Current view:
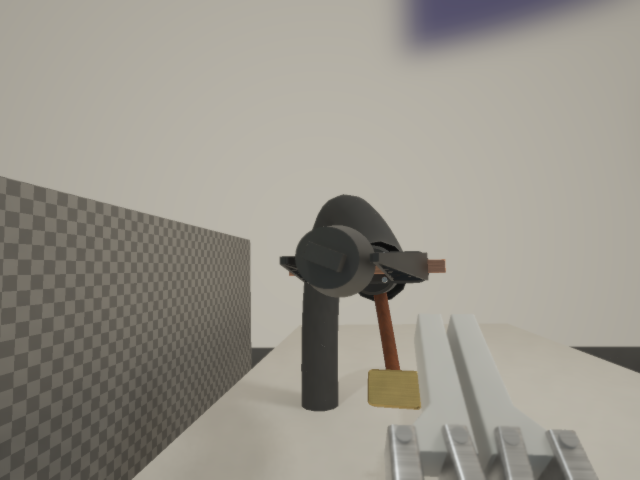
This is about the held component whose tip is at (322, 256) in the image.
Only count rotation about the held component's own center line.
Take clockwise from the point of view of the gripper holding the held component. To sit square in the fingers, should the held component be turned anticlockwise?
No
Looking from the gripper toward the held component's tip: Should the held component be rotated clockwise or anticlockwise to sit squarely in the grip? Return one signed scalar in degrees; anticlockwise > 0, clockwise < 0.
-21
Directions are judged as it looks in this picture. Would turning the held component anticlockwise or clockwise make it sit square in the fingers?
Anticlockwise
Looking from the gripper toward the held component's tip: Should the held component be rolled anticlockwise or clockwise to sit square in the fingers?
Clockwise
